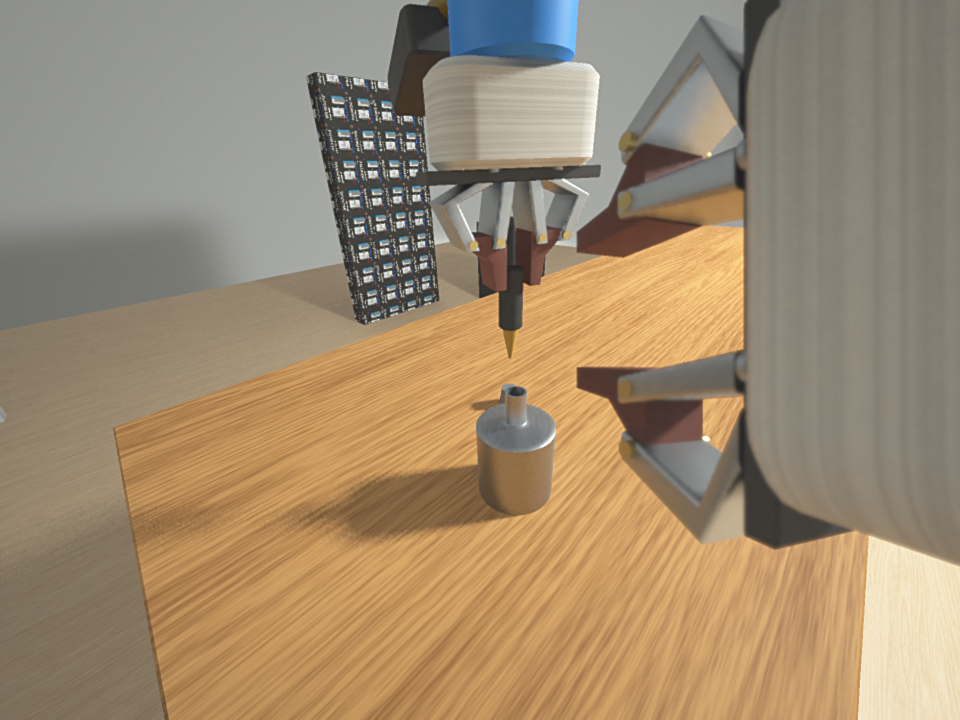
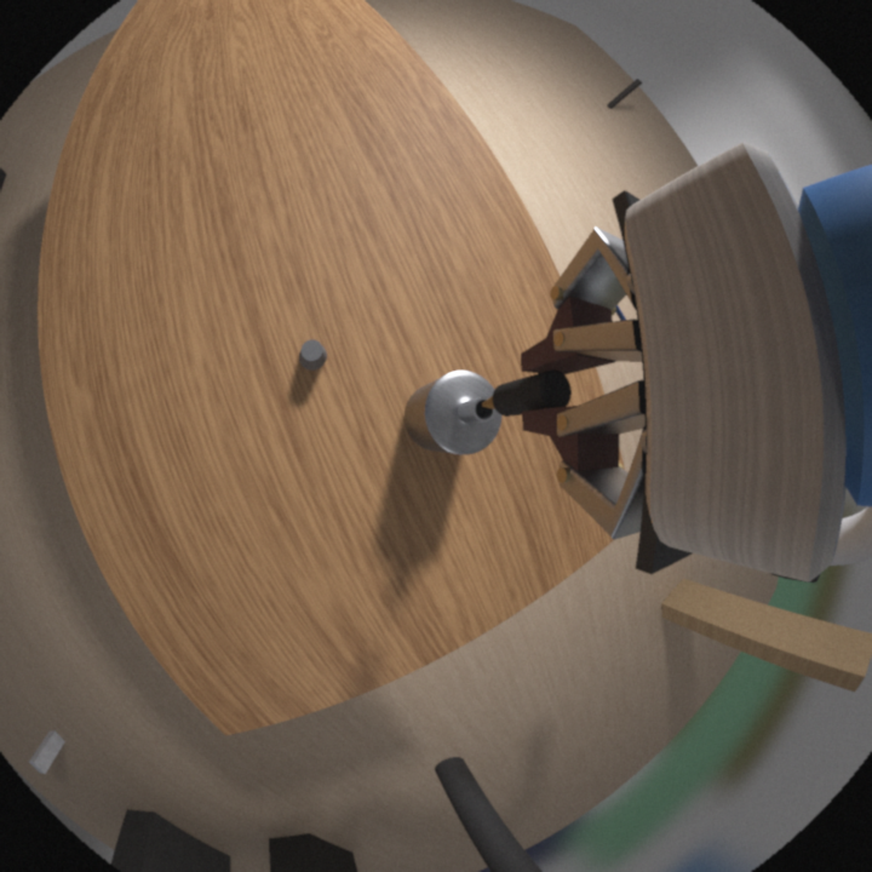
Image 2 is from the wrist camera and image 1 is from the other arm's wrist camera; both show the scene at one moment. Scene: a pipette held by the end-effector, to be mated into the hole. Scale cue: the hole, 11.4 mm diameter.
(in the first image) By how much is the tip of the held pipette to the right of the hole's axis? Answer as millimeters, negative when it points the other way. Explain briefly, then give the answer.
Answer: Tip at (510, 357), hole at (515, 391)
Gap along the axis ≈ 19.6 mm
Pushed straight in, it lands at (510, 383)
Its miss has a component of 6.0 px to the left
Scale that way ≈ 1.53 px/mm
Offset = 6.0 / 1.53 = 3.9 mm
Answer: -3.9
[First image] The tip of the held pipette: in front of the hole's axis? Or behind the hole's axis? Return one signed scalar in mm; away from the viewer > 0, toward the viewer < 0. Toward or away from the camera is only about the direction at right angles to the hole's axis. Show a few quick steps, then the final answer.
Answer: The first image: tip at (510, 357), hole at (515, 391)
The second image: tip at (484, 404), hole at (484, 409)
Let g be the gap along the axis, d the offset away from the first image's camera, and s the offset to the right in the first image
s ≈ -3.9 mm
In the first image it looks 21.4 mm out along the axis: 0.84 g + 0.54 d + 0.01 s = 21.4
In the second image it looks 0.3 mm out along the axis: 0.46 g - 0.71 d + 0.54 s = 0.3
Solving: g = 19.6 mm, d = 9.3 mm
Answer: 9.3
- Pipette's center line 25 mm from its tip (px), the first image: (510, 321)
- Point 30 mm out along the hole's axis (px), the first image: (516, 349)
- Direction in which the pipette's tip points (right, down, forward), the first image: [0.03, 0.89, 0.46]
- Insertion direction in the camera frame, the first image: [0.04, 0.89, 0.46]
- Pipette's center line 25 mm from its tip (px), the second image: (509, 399)
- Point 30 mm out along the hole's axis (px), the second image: (512, 405)
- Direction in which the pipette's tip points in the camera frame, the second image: [-0.32, 0.01, 0.95]
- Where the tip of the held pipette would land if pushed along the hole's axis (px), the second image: (468, 407)
